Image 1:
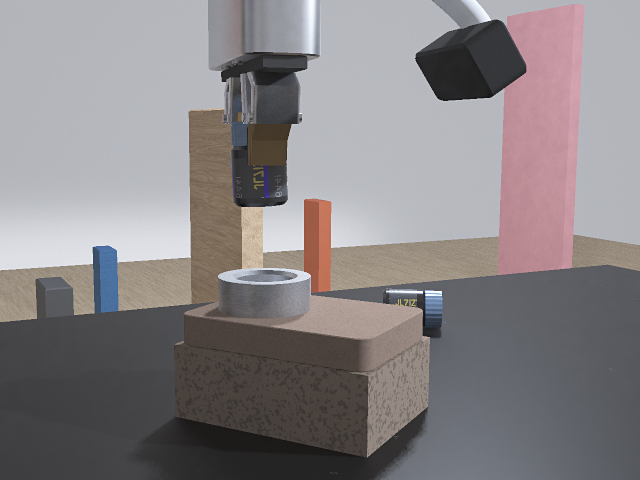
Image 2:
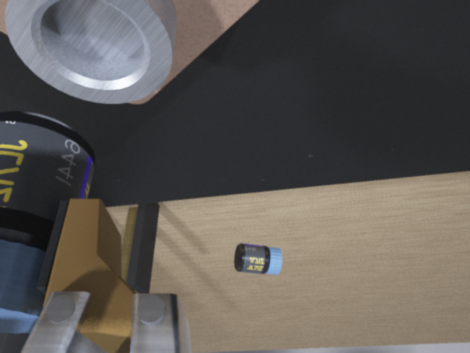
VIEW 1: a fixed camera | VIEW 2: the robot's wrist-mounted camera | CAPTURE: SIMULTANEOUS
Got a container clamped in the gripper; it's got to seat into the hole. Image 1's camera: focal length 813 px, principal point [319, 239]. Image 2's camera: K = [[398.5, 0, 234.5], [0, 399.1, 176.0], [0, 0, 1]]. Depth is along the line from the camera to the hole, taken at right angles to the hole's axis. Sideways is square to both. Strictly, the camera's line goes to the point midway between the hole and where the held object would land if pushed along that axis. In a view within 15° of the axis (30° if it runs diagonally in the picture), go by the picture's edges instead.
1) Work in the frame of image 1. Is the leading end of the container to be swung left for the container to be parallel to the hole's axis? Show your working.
Leading end at [260, 204]
10 mm back along its center line: [259, 185]
If it were straight, that would be at [260, 185]
The difference has a component of 0.8 px left
At about 1.94 px/mm, that's 0.8 / 1.94 = 0.4 mm
Its tail end leans asin(0.4 / 10) = 2° that way, so its leading end points right
Answer: Yes

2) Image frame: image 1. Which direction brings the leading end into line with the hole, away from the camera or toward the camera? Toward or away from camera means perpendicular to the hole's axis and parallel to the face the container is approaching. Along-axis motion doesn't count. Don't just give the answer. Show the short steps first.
Image 1: leading end at [260, 204], hole at [264, 275]
Image 2: leading end at [38, 143], hole at [92, 47]
Let g be the gap along the axis, d the offset away from image 1's camera, and s the offset to the right in image 1
s ≈ -1.9 mm
In image 1 it looks 36.8 mm out along the axis: 0.98 g + 0.18 d = 36.8
In image 2 it looks -5.6 mm across the axis (right is positive): -0.96 d - 0.29 s = -5.6
Solving: g = 36.4 mm, d = 6.4 mm
Answer: Toward
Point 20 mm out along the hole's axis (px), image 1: [264, 237]
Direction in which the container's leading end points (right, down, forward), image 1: [0.03, 0.99, 0.14]
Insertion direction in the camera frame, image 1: [-0.01, 0.99, 0.13]
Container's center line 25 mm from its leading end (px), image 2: [8, 235]
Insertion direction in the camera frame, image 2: [0.00, -0.83, 0.56]
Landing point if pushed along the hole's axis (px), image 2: [71, 49]
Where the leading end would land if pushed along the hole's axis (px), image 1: [260, 273]

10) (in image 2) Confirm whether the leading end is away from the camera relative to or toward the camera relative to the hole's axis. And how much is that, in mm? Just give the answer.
Away, 3.8 mm

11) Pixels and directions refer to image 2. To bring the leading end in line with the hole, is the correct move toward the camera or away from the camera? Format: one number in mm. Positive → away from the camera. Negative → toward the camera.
-3.8

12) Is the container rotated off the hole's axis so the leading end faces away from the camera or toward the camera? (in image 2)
Toward
